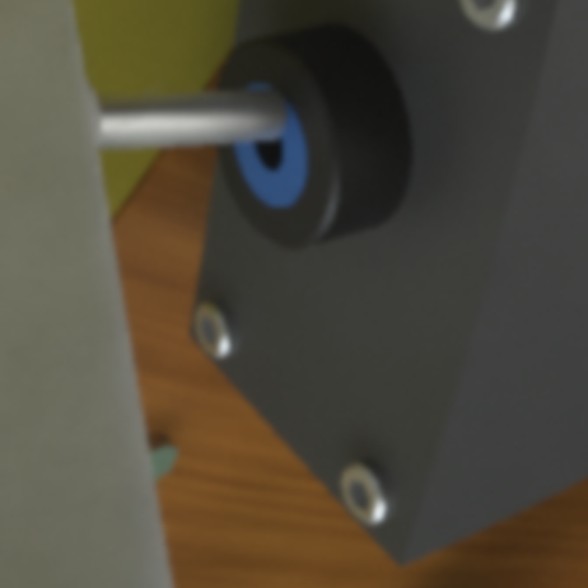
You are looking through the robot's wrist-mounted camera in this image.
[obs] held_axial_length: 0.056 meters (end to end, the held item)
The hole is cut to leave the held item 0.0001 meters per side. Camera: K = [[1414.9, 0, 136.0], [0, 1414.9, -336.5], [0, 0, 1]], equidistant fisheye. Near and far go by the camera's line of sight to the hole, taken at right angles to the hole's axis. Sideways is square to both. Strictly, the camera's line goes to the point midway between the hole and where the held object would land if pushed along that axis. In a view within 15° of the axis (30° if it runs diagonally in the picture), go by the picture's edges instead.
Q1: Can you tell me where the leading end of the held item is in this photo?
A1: (276, 113)
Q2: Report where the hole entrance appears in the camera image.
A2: (269, 145)
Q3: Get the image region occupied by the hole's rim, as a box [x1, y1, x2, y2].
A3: [254, 119, 284, 171]
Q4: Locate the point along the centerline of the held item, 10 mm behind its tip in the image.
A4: (169, 119)
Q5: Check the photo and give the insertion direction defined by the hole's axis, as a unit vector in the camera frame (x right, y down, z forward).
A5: [0.87, -0.02, 0.49]
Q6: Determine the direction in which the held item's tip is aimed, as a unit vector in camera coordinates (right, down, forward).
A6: [0.84, 0.14, 0.52]
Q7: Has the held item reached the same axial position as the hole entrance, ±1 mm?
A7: yes
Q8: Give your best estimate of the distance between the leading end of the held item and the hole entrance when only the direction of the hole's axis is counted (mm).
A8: 0.4
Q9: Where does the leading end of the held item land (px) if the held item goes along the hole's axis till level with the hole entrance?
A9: (280, 112)
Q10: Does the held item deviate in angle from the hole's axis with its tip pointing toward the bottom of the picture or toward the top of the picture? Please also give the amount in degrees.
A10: 7 deg down
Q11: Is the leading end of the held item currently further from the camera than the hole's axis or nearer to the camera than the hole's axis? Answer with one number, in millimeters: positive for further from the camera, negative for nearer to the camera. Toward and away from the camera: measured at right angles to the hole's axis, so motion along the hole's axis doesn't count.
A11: -2.8
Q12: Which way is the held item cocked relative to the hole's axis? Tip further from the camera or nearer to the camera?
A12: further
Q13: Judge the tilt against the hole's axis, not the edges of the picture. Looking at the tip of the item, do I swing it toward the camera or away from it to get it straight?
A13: Toward
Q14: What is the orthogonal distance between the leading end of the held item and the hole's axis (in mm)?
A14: 3.6
